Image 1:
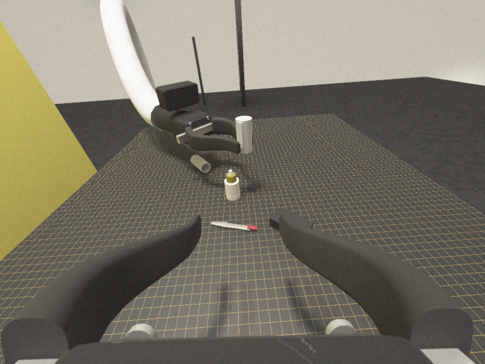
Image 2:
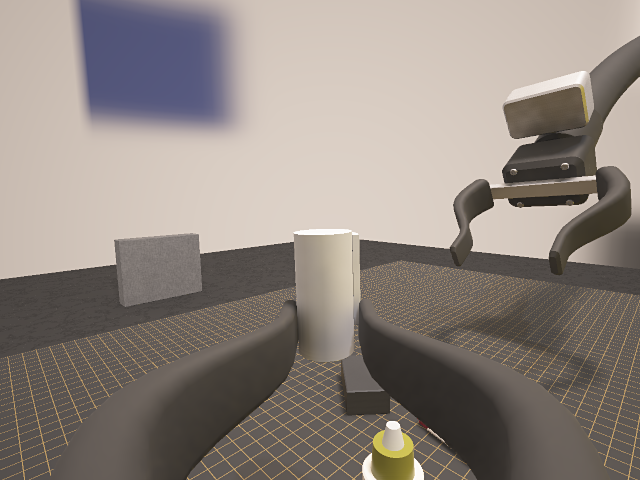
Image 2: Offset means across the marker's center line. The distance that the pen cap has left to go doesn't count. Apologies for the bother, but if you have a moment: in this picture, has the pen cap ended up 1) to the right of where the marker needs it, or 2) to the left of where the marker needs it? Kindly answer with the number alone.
2
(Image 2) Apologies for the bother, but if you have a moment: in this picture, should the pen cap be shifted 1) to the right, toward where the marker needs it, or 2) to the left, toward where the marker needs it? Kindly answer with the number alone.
1
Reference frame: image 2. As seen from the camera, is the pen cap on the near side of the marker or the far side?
far
